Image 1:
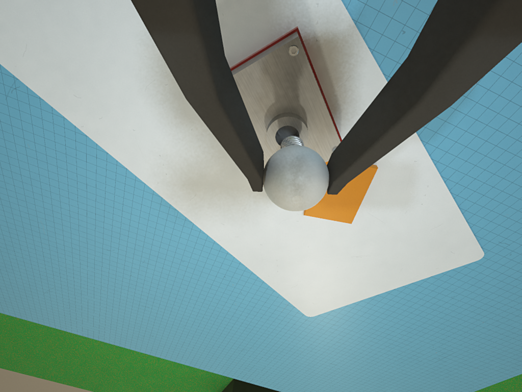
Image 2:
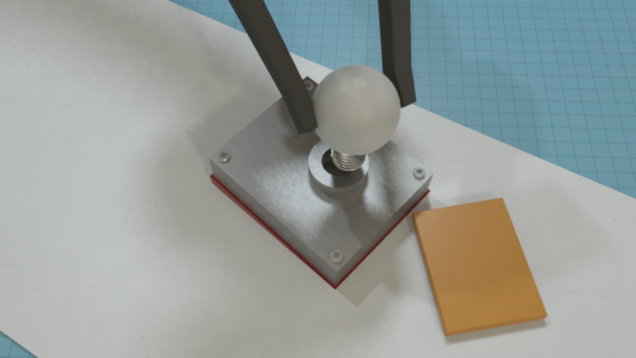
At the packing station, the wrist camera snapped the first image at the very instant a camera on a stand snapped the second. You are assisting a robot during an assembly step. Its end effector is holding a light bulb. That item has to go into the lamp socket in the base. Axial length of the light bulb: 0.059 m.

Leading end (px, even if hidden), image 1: (292, 146)
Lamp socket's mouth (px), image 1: (287, 136)
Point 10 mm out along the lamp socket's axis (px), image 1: (287, 143)
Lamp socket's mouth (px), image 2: (338, 161)
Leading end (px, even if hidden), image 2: (348, 156)
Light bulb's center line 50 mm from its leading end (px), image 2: (357, 95)
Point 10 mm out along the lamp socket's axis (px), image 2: (339, 151)
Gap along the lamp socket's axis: 8 mm
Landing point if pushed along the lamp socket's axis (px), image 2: (347, 164)
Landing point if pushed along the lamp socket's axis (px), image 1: (291, 141)
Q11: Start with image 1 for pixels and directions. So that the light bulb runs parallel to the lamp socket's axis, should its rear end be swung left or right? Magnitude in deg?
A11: Left, 1 deg
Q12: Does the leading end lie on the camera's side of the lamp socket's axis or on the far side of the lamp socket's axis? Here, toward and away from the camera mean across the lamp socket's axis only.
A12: Far side
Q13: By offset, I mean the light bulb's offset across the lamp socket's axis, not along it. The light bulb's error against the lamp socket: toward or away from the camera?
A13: Away
